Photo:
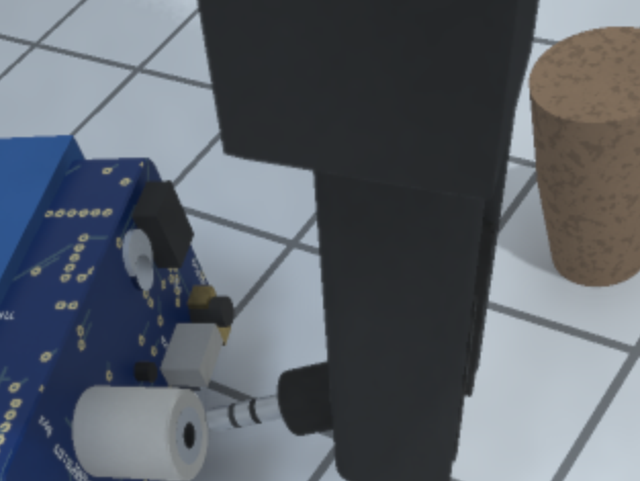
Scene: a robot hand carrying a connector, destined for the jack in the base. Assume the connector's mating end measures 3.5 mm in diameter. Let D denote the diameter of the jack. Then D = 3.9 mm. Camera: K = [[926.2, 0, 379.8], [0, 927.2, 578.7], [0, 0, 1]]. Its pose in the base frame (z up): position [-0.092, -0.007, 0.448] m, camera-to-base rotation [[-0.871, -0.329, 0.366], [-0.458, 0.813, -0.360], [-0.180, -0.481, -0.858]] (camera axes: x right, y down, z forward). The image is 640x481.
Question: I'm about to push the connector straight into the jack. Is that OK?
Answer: No. Tilt the connector's rear end 12° toward the bottom of the picture and 9° away from the viewer, pivoting on its tip. Move the connector 2.2 mm toward the bottom of the picture and 0.5 mm away from the viewer. Then push it straight in.
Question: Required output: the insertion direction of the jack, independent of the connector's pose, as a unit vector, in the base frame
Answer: [0.96, 0.29, 0.00]
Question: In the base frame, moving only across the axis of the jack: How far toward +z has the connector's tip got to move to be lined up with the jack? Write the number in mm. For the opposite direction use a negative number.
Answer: -1.8
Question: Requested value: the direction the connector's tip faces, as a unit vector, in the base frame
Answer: [0.91, 0.35, -0.24]
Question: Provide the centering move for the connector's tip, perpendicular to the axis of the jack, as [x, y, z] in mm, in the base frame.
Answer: [-0.4, 1.4, -1.8]
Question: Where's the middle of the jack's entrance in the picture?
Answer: [189, 435]
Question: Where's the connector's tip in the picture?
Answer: [210, 420]
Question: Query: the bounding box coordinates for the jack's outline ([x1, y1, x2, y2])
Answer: [183, 422, 195, 448]
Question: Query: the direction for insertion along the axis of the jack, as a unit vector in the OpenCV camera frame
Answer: [-0.97, -0.08, 0.25]
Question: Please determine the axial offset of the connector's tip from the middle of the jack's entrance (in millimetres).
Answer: 3.6 mm
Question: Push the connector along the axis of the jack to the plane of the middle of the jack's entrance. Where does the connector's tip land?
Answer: [187, 420]
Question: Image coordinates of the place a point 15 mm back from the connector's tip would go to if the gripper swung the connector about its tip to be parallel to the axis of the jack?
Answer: [308, 424]
